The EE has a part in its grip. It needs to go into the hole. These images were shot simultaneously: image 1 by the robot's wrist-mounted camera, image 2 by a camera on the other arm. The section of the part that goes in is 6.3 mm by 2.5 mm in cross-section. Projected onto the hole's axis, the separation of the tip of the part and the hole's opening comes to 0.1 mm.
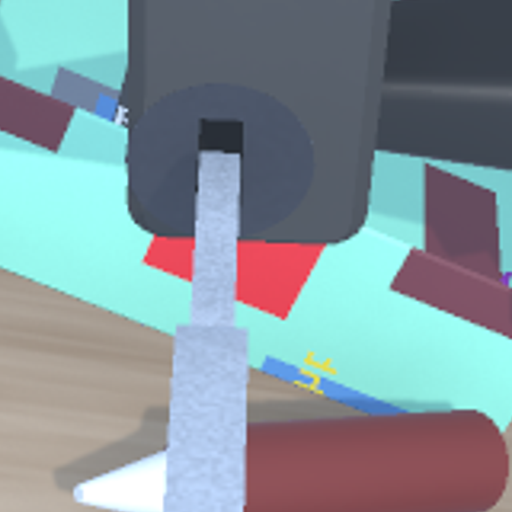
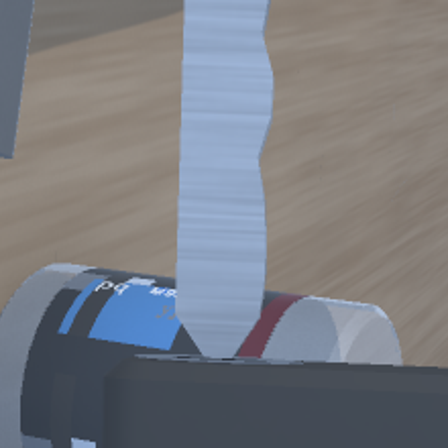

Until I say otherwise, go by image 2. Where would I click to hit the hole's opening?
(219, 359)

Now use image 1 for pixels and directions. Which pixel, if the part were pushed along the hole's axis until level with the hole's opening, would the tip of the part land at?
(219, 163)

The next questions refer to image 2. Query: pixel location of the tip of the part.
(219, 357)

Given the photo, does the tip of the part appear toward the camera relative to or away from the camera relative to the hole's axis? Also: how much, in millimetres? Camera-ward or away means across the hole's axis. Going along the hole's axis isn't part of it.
0.0 mm

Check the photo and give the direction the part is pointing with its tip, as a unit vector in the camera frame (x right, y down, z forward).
[-0.04, 0.99, 0.16]

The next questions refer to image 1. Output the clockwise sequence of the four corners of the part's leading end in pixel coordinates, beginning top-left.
(200, 151), (239, 153), (238, 177), (199, 175)

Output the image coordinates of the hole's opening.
(219, 163)

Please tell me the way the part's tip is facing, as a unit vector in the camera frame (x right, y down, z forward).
[0.03, -0.67, 0.74]

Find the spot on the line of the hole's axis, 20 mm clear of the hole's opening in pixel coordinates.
(210, 366)

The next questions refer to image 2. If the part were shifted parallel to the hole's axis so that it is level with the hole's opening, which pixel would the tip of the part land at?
(219, 359)

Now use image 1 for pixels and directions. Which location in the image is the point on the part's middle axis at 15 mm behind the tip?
(212, 312)

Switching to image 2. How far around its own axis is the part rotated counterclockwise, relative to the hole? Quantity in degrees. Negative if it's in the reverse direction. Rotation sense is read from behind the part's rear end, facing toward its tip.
0

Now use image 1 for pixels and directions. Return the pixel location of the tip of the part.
(219, 164)

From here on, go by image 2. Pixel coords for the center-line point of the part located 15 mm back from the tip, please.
(226, 144)

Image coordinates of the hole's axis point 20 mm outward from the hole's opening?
(229, 73)
